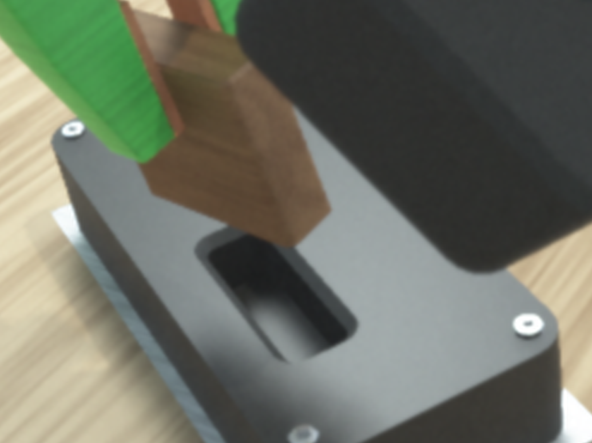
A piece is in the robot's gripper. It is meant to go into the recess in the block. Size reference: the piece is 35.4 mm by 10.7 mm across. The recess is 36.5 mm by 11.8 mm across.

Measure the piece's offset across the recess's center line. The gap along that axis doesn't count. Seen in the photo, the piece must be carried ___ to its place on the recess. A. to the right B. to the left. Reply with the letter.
A
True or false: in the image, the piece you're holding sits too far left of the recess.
True
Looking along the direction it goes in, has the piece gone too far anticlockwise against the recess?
Yes
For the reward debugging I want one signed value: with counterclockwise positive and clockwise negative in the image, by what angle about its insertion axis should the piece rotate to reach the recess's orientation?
-20°
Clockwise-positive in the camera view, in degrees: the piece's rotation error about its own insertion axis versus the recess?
-20°
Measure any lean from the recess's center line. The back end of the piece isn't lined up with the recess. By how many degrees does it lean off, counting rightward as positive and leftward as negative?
-8°
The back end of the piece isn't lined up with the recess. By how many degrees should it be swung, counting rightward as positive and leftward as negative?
+8°
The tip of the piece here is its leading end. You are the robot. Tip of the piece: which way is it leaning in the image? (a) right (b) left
a
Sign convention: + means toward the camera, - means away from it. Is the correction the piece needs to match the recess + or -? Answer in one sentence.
The correction is -.
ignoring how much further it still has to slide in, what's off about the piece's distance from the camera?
it's too close
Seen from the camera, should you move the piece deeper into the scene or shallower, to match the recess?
Deeper
